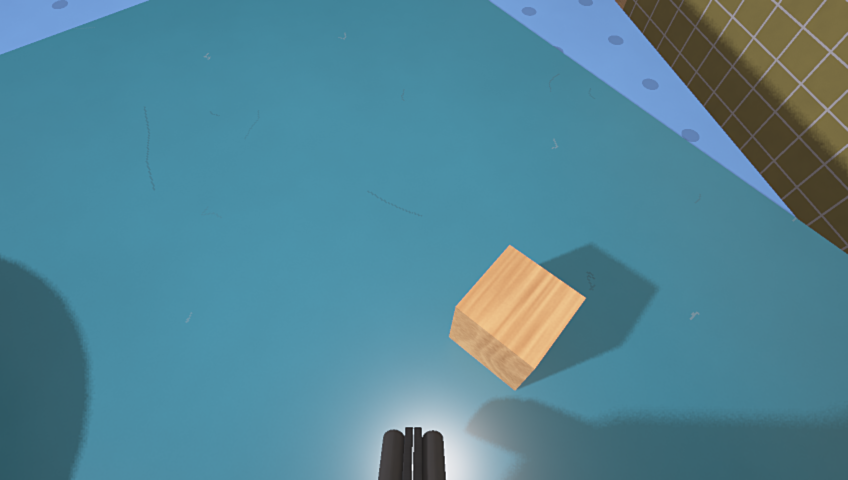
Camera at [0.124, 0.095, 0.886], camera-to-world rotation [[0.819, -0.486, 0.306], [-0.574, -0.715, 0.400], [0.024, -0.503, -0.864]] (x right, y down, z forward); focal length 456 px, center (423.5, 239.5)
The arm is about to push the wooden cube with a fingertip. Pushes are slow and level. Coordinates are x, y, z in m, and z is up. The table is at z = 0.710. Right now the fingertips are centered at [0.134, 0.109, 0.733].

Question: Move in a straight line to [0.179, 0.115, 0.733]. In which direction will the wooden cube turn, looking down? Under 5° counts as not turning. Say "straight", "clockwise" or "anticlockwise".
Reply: anticlockwise

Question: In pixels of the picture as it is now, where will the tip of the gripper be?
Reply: [511, 346]

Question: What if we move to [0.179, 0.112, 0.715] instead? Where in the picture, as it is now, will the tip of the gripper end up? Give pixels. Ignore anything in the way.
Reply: [507, 367]
